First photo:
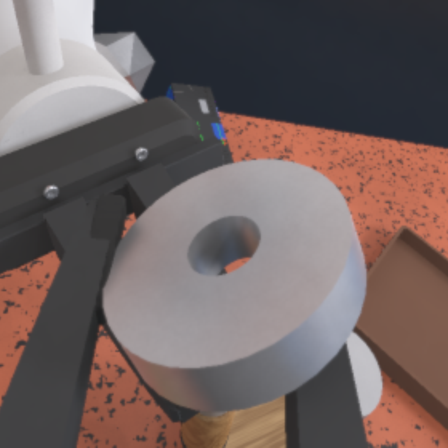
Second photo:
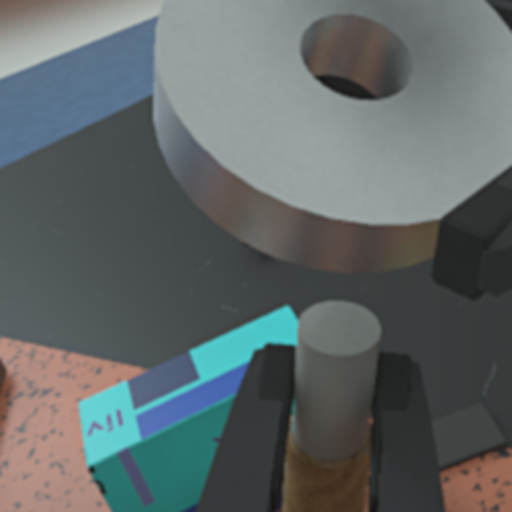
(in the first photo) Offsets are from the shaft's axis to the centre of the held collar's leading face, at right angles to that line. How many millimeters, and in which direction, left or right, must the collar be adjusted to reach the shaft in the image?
2.3 mm, left
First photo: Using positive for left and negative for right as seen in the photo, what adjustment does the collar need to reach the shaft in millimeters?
+2.3 mm
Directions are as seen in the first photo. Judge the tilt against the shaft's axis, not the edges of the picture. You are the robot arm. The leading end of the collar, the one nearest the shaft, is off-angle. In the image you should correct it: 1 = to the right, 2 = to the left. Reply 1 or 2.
2
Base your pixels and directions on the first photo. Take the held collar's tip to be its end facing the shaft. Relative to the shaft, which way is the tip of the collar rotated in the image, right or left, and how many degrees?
Right, 26 degrees
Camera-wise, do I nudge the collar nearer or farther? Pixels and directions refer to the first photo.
nearer
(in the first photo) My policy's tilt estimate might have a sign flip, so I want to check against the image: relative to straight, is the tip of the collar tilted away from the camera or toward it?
The tip is tilted toward the camera.
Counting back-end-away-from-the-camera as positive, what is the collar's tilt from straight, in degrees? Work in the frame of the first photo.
12 degrees
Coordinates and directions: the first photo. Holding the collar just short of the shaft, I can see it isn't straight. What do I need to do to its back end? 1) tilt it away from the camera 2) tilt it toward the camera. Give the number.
2
